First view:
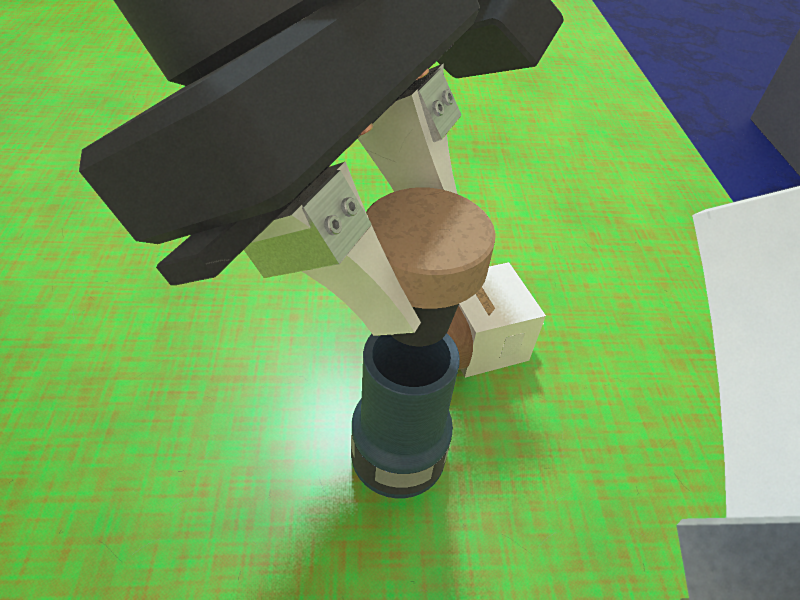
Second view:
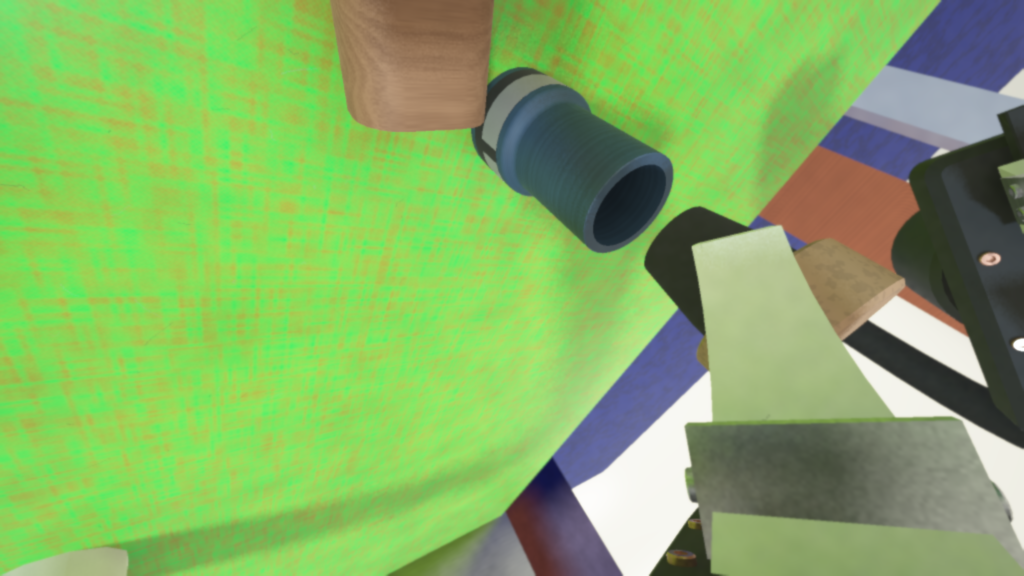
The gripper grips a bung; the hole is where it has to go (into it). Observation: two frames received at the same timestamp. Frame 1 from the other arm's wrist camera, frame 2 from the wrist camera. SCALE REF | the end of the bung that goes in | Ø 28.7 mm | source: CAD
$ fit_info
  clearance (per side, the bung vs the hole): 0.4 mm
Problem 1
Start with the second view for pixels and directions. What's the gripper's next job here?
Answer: It's lined up and straight, so slide it straight in.
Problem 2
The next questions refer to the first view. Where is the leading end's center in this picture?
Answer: x=416, y=320
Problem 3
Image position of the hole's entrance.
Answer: x=411, y=354
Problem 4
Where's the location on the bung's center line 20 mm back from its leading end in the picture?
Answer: x=422, y=280
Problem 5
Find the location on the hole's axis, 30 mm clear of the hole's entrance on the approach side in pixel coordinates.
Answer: x=419, y=299
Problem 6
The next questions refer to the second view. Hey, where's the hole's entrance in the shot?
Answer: x=629, y=208
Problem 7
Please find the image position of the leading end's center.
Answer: x=675, y=241
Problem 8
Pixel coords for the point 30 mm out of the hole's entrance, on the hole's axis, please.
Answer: x=704, y=264
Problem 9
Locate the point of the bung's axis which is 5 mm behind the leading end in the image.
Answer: x=688, y=251
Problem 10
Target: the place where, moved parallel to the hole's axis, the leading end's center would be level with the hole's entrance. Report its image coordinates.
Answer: x=630, y=207
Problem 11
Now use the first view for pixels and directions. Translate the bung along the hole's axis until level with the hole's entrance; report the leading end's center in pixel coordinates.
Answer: x=412, y=354
